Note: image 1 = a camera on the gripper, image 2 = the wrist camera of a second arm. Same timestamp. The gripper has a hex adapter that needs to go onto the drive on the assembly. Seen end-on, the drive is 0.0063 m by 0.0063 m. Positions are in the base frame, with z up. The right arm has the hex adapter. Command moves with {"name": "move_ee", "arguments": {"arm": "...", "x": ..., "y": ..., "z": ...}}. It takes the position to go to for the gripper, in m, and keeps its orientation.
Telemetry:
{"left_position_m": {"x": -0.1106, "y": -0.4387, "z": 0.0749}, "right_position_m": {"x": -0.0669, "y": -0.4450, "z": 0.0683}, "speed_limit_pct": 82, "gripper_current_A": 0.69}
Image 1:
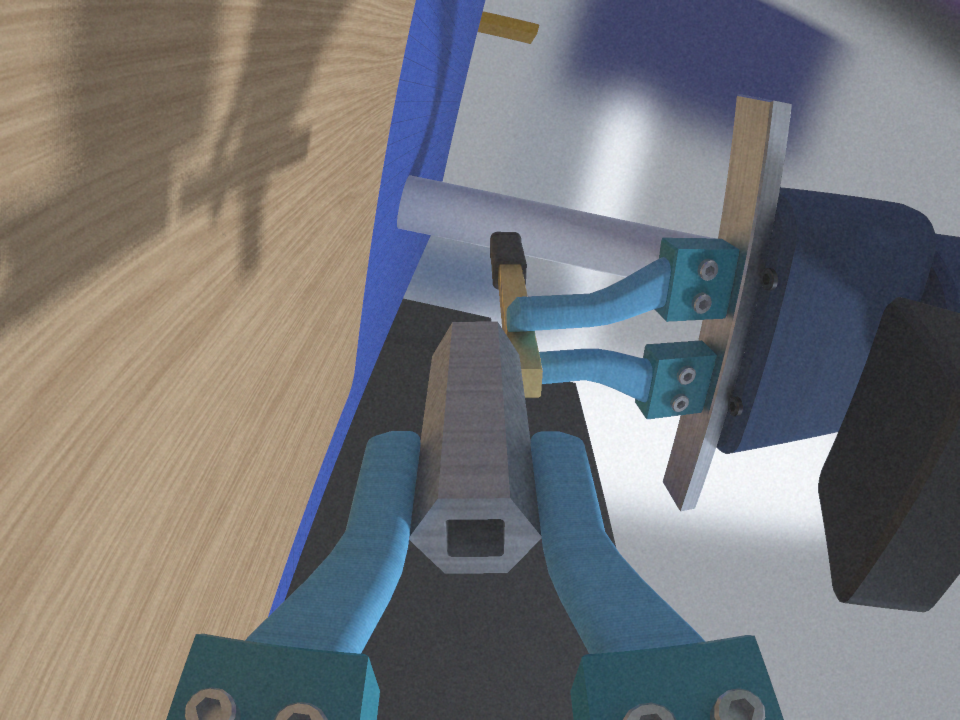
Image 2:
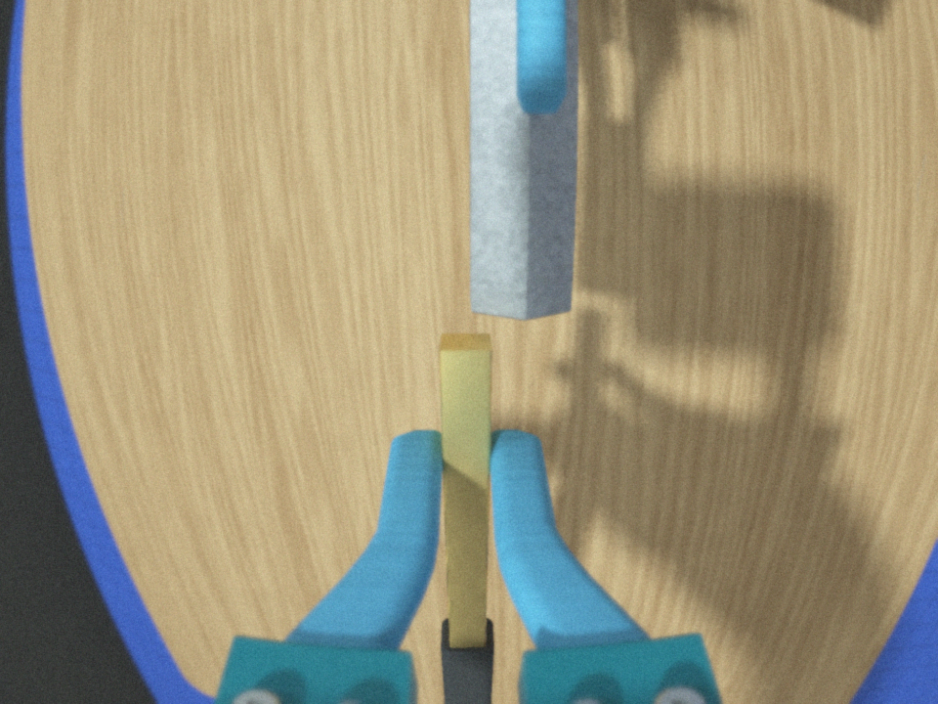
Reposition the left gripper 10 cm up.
{"name": "move_ee", "arguments": {"arm": "left", "x": -0.1106, "y": -0.4387, "z": 0.1749}}
